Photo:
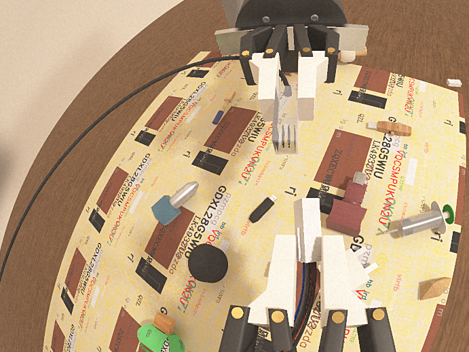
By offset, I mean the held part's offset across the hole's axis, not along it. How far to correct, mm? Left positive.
10 mm
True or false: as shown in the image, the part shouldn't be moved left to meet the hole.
False
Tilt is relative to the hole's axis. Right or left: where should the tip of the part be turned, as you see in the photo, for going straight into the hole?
right
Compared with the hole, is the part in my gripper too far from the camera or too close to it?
It's too far from the camera.
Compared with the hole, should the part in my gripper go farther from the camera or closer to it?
It should go closer to the camera.
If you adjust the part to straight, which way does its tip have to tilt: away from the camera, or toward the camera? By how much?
Away from the camera, 7 degrees
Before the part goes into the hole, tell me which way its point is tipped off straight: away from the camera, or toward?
Toward
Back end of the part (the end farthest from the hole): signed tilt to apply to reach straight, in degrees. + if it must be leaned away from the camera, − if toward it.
-7°
